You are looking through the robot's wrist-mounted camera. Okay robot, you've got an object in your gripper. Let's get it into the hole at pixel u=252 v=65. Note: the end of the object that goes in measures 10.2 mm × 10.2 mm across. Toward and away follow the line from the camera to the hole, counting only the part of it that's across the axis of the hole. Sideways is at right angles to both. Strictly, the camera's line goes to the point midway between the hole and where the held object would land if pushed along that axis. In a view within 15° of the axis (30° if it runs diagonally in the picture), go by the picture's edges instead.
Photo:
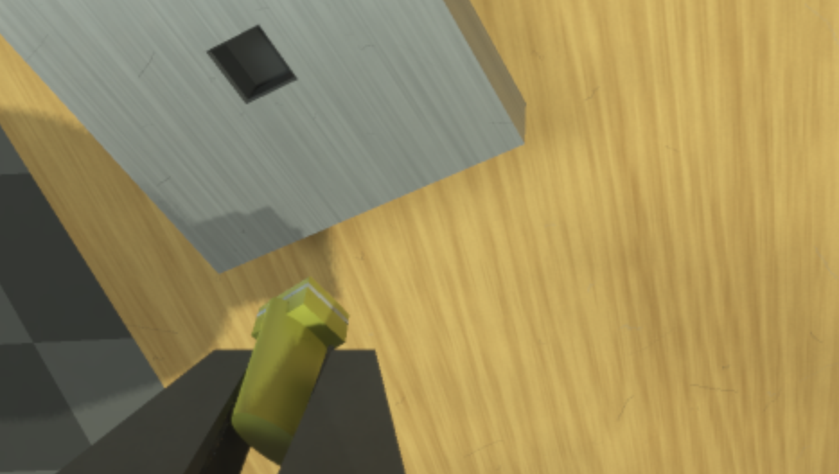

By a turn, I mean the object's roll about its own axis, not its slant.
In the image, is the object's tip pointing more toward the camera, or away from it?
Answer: Away

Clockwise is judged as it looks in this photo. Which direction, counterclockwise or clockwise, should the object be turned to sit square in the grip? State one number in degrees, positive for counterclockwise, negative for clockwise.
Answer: -31
